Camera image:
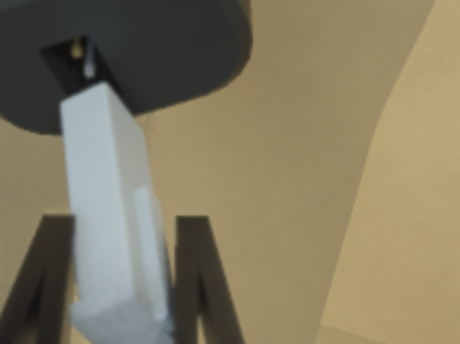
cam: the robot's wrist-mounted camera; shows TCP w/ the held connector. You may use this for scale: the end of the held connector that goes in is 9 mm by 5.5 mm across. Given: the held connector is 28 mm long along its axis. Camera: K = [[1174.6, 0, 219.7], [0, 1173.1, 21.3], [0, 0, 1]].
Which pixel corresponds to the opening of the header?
(82, 73)
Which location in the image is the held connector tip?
(102, 117)
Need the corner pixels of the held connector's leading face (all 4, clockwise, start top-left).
(58, 102), (105, 79), (145, 132), (100, 153)
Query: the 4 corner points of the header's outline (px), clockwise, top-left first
(36, 49), (88, 33), (126, 96), (76, 111)
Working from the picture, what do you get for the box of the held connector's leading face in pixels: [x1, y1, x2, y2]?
[58, 79, 145, 153]
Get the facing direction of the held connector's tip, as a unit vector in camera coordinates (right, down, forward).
[-0.17, -0.62, 0.77]
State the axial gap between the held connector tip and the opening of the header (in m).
0.0019
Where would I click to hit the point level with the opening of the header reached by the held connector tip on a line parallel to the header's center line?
(103, 105)
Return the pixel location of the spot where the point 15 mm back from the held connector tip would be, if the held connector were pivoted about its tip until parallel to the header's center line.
(93, 225)
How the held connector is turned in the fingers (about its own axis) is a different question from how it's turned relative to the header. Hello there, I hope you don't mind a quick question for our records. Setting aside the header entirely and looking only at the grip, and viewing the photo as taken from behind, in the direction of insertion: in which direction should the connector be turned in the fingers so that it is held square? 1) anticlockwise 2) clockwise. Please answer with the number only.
2
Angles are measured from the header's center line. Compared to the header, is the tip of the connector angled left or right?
Left.
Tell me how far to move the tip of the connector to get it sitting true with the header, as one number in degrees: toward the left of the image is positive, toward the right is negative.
-8°
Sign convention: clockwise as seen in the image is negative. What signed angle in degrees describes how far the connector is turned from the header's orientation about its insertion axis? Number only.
4
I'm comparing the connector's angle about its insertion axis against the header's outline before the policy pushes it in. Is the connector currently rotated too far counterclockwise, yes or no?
Yes.
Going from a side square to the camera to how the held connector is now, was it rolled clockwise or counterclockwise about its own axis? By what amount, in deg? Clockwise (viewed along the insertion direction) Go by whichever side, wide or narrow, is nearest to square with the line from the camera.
23 degrees counterclockwise
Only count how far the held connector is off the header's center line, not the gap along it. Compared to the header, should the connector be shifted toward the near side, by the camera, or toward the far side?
Toward the near side, 4.3 mm.
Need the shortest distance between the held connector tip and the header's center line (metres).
0.0050
